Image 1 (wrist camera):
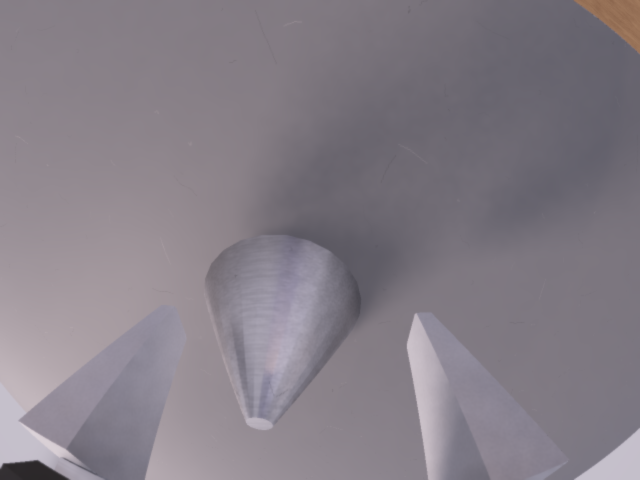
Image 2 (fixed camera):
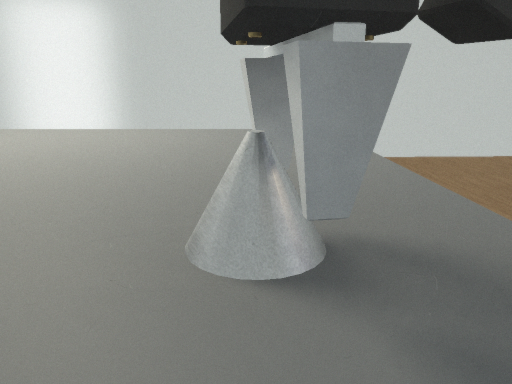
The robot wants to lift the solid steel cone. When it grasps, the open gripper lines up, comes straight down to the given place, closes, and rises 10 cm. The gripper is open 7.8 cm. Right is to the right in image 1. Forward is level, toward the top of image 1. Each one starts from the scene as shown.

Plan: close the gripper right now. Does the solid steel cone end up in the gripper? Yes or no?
No

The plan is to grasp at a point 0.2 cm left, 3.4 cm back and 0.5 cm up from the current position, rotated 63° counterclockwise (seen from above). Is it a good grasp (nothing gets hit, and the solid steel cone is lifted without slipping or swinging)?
No.

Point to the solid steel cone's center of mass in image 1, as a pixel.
[275, 332]
